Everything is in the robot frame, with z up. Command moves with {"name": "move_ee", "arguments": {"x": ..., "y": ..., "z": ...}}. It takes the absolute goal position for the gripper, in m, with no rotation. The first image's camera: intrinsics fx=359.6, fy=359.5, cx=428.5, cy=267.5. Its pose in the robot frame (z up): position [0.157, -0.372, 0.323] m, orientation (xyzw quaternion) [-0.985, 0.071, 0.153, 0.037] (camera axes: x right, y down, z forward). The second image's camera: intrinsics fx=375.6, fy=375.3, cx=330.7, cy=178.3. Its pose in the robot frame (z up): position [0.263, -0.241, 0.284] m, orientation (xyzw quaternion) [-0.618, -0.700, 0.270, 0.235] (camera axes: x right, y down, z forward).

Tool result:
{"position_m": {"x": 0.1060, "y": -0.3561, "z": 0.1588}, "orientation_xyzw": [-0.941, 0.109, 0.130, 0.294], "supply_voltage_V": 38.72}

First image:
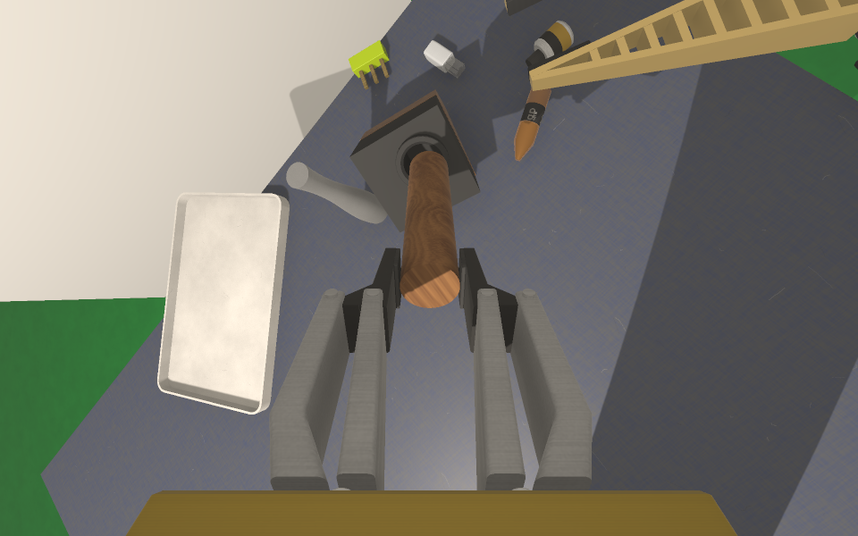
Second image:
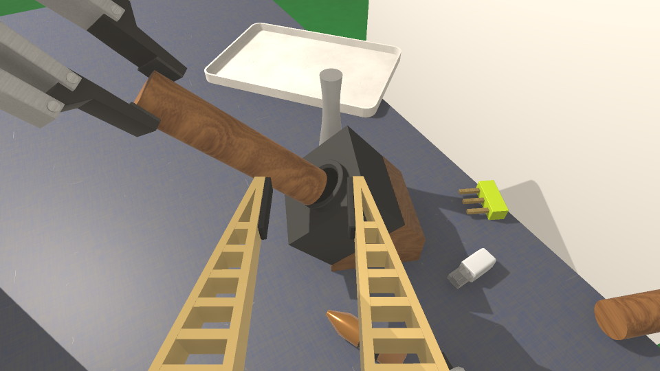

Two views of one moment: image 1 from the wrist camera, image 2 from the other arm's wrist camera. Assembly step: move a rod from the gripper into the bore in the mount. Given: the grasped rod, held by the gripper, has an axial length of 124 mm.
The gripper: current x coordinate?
0.1060
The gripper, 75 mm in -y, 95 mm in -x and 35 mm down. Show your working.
Now at {"x": 0.1060, "y": -0.3561, "z": 0.1588}
Move by {"x": -0.0950, "y": -0.0750, "z": -0.0350}
x: 0.1060 - 0.0950 = 0.0110
y: -0.3561 - 0.0750 = -0.4311
z: 0.1588 - 0.0350 = 0.1238
Answer: {"name": "move_ee", "arguments": {"x": 0.0110, "y": -0.4311, "z": 0.1238}}
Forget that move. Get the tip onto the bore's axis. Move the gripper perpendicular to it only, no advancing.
{"name": "move_ee", "arguments": {"x": 0.1025, "y": -0.3533, "z": 0.1618}}
